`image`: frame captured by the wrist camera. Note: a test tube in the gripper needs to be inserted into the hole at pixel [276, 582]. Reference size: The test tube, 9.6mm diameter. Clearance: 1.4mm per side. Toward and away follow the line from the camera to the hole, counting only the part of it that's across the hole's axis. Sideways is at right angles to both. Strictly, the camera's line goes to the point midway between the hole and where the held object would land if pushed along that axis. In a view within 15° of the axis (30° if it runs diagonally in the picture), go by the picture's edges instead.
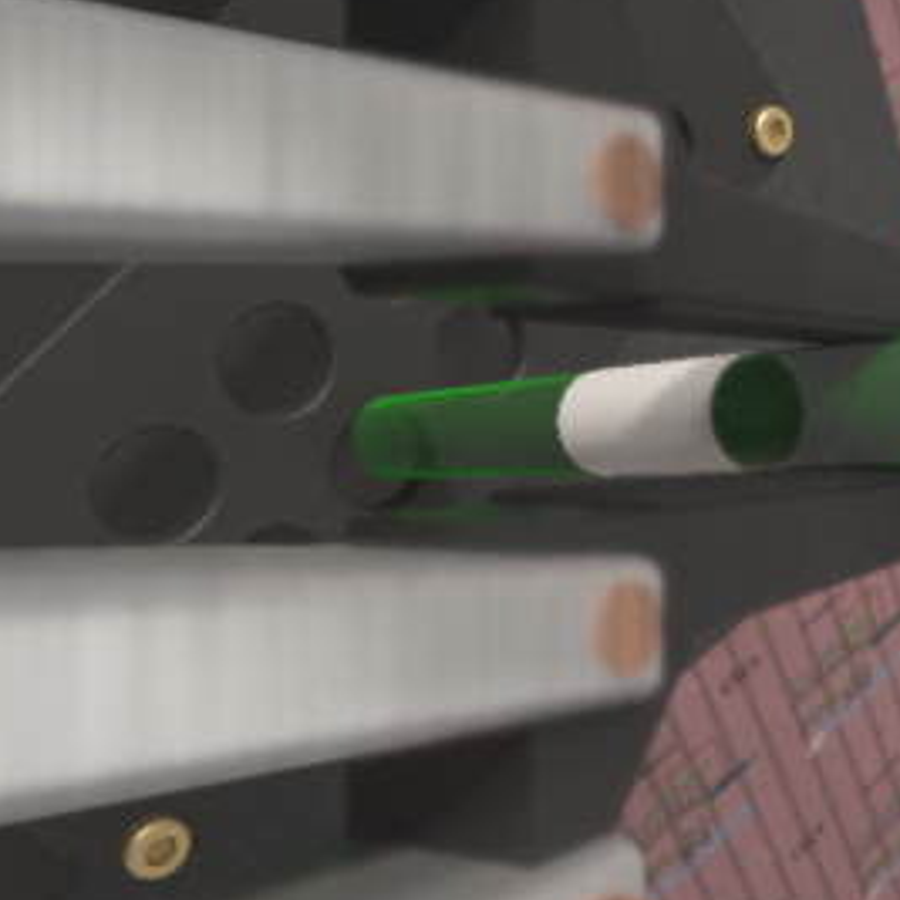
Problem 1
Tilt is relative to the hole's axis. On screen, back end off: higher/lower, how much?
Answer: Higher, 10°

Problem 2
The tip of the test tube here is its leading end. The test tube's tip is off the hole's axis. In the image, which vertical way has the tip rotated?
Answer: Down

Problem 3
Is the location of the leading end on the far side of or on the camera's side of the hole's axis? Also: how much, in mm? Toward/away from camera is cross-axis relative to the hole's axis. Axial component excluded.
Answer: Far side, 1.5 mm

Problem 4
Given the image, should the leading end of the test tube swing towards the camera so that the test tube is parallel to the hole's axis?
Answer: Yes

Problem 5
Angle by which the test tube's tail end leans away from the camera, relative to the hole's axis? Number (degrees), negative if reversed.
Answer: -11
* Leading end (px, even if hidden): (389, 437)
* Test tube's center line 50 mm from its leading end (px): (627, 420)
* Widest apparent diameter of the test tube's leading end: 74 px
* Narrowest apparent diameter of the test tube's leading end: 71 px
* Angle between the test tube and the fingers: 69°
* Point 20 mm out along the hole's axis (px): (361, 634)
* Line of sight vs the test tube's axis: 24°
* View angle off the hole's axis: 30°
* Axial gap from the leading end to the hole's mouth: 2.2 mm
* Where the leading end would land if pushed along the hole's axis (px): (380, 433)
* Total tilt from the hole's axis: 15°
